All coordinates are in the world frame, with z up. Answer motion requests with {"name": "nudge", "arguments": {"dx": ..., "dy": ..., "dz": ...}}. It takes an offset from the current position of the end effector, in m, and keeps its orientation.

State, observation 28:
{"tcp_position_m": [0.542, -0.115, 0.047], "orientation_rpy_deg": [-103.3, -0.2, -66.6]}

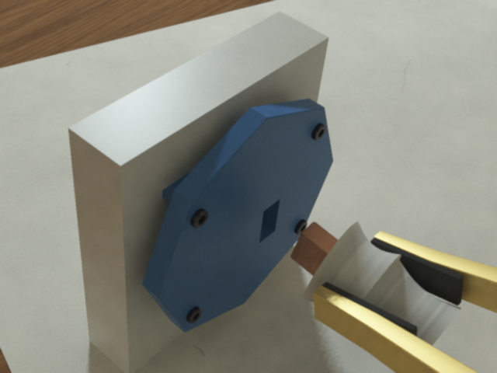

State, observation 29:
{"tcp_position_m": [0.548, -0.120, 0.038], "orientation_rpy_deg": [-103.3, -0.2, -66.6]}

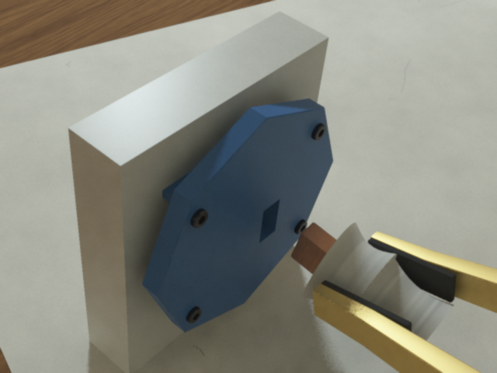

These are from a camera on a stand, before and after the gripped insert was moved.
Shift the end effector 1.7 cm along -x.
{"name": "nudge", "arguments": {"dx": -0.017, "dy": 0.000, "dz": 0.000}}

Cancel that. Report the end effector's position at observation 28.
[0.542, -0.115, 0.047]
